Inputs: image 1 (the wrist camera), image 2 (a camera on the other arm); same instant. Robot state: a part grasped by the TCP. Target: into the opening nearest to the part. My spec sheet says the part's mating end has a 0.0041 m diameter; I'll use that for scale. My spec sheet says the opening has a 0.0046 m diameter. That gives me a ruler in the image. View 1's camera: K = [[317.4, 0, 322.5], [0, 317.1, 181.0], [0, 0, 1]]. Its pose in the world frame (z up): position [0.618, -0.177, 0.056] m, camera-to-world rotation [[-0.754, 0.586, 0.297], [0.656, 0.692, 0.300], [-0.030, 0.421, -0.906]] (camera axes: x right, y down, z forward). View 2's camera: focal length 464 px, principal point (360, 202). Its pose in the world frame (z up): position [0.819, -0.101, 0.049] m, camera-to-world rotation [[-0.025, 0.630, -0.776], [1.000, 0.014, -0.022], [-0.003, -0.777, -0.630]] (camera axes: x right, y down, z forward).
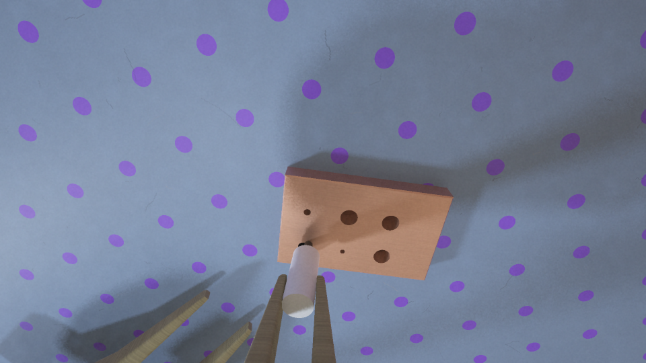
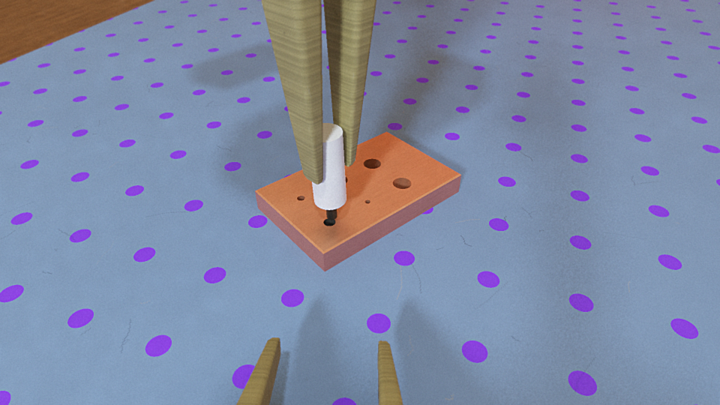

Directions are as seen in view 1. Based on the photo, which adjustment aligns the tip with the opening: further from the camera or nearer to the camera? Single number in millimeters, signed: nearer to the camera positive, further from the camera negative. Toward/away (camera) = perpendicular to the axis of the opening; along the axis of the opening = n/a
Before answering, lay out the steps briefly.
View 1: tip at (308, 244), opening at (302, 246)
View 2: tip at (331, 216), opening at (329, 222)
Let g be the gap along the axis, d the offset away from view 1's camera, and s the offset to the right in view 1
s ≈ 2.5 mm
In view 1 it looks -1.3 mm out along the axis: 0.6 g + 0.8 d - 0.01 s = -1.3
In view 2 it looks 2.1 mm out along the axis: 0.75 g - 0.54 d + 0.38 s = 2.1
Solving: g = 0.3 mm, d = -1.8 mm
Answer: -1.8
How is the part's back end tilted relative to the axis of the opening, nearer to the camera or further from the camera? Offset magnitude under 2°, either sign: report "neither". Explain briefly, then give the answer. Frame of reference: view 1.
If it were straight, the part would be seen about 36° from end-on
It's seen about 37° from end-on
Its back end leans 37 - 36 = 1° further from the camera, so its tip points nearer to the camera
Answer: neither
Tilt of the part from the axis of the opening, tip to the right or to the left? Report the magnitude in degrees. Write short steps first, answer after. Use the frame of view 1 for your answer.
Tip at (308, 244)
30 mm back along its center line: (300, 291)
If it were straight, that would be at (302, 291)
The difference has a component of 2.7 px to the left
At about 2.59 px/mm, that's 2.7 / 2.59 = 1.0 mm
Its back end leans asin(1.0 / 30) = 2° that way, so its tip points to the right
Answer: 2° right
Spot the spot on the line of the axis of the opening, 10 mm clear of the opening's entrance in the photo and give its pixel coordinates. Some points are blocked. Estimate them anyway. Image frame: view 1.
(300, 260)
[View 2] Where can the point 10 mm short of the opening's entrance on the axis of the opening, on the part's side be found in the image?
(328, 201)
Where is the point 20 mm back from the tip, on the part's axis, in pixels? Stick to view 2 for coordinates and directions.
(328, 174)
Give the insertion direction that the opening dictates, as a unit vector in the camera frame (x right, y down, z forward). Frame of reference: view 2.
[0.00, 0.78, 0.63]
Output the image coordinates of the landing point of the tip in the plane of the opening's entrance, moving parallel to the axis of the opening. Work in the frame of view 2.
(332, 216)
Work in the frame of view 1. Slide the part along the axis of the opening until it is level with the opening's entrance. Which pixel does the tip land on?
(308, 244)
